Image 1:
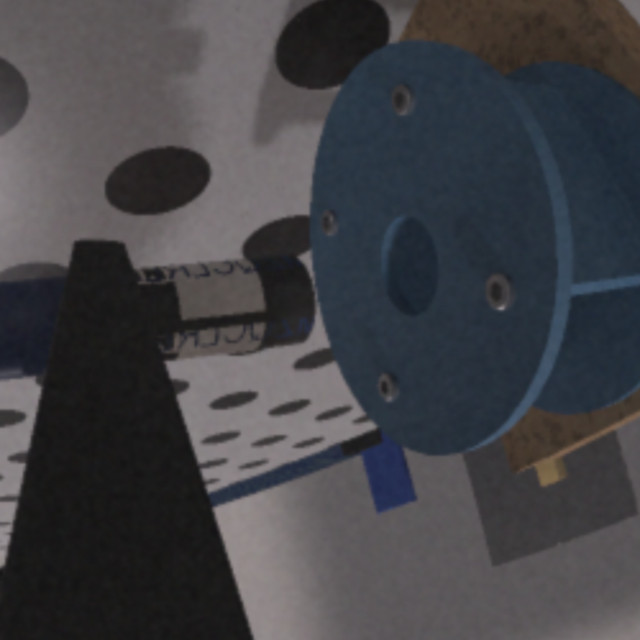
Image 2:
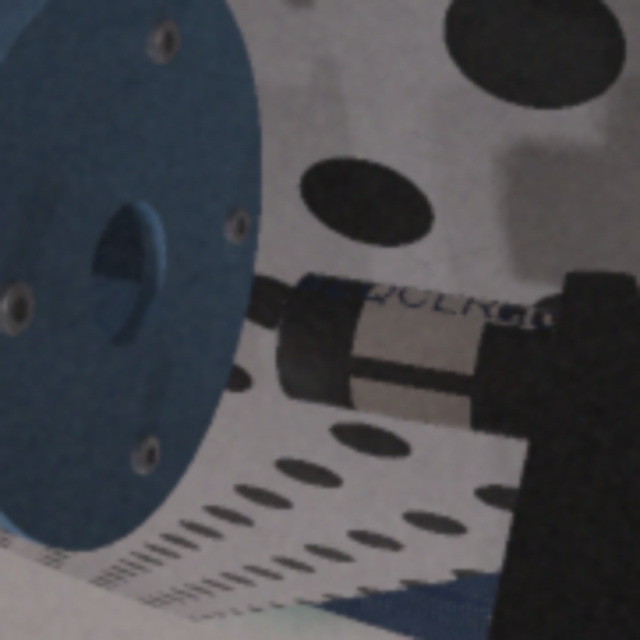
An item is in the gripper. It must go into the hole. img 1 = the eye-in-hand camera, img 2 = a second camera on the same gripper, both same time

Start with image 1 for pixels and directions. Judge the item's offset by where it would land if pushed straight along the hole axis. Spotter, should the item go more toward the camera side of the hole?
No
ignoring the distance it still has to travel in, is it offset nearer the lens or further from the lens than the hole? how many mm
nearer the lens, 1.6 mm
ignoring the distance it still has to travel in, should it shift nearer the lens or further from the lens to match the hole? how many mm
further from the lens, 1.6 mm
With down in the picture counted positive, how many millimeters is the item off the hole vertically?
2.7 mm
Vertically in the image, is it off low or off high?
Low
